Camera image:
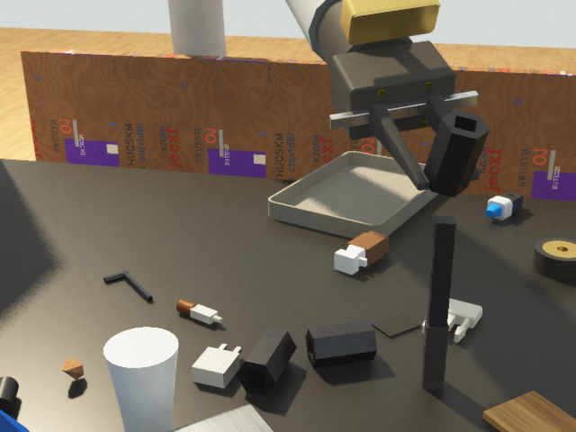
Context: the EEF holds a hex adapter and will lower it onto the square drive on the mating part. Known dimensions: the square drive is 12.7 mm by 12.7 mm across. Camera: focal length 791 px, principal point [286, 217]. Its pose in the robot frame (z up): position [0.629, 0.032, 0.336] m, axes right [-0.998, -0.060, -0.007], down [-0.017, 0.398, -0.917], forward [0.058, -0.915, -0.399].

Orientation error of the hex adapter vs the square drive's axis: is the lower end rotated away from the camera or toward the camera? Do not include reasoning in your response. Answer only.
away

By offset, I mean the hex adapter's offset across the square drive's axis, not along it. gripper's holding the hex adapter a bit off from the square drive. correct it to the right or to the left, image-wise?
to the right

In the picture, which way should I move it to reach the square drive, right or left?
right

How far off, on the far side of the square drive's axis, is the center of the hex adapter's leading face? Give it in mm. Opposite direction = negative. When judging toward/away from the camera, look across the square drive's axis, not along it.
+3.4

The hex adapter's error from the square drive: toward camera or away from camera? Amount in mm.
Away from camera, 3.4 mm.

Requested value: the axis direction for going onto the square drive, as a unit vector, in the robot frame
[0.00, 0.00, -1.00]

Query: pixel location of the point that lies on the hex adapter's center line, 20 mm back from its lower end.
[453, 158]

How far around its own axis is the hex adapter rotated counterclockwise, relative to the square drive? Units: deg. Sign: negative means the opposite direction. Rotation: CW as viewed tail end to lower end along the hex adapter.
-8

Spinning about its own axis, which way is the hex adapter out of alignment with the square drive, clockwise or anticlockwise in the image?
It's out clockwise.

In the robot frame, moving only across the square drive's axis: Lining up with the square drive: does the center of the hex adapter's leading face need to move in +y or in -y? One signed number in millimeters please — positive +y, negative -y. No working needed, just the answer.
+3.7

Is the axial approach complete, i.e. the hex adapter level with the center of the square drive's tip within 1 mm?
no

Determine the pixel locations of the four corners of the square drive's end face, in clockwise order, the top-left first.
[434, 215], [453, 216], [456, 224], [436, 223]

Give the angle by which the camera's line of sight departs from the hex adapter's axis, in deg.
53

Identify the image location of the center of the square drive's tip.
[445, 219]

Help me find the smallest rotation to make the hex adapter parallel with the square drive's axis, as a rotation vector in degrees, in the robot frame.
[19, 10, 0]

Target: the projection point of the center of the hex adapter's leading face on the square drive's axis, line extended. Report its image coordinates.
[448, 184]

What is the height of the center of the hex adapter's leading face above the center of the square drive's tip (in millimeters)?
24.6

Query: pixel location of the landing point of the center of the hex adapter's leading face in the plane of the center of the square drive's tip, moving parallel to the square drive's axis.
[441, 217]

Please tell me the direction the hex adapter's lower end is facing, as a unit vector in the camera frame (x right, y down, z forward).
[-0.14, 0.72, 0.68]

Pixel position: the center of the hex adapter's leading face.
[444, 182]

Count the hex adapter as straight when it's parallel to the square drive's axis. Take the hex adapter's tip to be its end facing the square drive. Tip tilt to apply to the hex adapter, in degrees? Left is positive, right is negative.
-12°

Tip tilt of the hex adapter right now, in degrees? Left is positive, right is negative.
+12°

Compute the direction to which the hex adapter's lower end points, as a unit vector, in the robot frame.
[0.17, -0.32, -0.93]

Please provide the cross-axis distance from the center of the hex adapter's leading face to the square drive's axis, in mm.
4.2

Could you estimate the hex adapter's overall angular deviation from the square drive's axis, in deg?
21
